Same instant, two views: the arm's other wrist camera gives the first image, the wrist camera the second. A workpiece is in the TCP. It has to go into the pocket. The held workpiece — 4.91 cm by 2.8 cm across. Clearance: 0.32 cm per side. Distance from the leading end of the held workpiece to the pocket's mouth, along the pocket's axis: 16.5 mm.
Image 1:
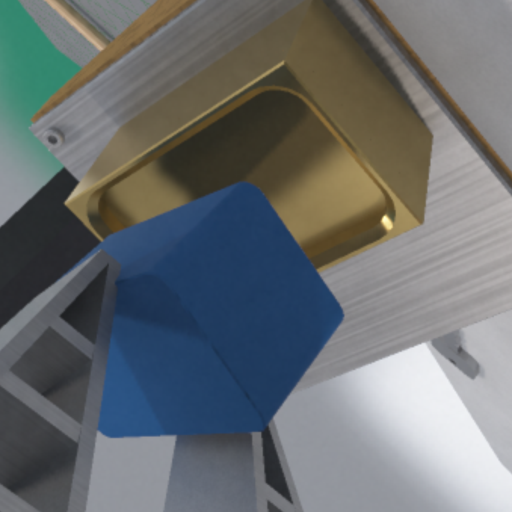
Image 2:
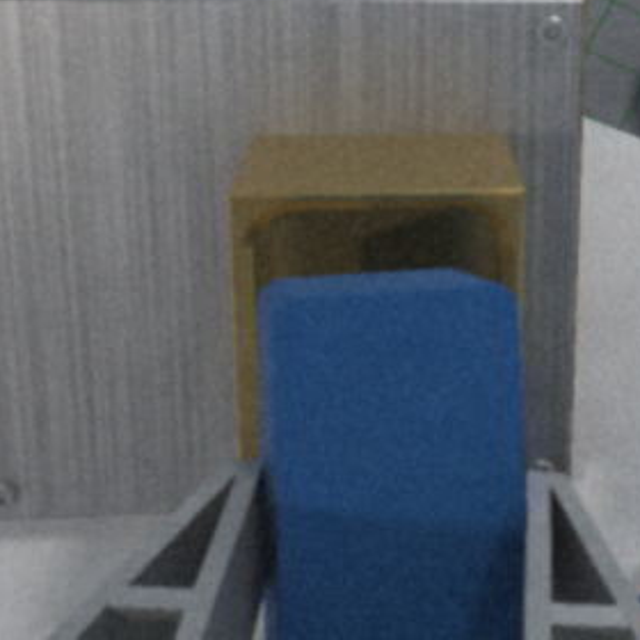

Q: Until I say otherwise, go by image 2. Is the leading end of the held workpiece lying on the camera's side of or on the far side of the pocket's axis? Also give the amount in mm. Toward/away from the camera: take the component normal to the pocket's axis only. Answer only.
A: Far side, 1 mm

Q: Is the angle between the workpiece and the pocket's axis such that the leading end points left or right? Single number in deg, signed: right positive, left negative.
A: -10

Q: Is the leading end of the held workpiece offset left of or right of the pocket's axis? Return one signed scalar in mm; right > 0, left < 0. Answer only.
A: -1

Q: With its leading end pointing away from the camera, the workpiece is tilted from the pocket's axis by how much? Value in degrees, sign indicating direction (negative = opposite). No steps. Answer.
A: 17

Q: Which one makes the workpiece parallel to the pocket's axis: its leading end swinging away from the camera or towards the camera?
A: Towards
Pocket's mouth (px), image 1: (231, 214)
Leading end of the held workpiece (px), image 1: (213, 274)
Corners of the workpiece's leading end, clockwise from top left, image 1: (102, 237), (252, 175), (352, 320), (182, 350)
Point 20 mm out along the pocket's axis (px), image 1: (200, 285)
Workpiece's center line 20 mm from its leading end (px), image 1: (139, 352)
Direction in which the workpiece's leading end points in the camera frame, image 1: [0.57, -0.44, 0.70]
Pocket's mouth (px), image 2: (379, 397)
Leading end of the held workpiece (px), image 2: (370, 464)
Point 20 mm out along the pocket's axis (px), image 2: (378, 473)
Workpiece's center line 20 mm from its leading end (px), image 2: (399, 506)
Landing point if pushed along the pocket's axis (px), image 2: (372, 402)
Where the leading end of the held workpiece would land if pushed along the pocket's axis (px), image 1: (237, 216)
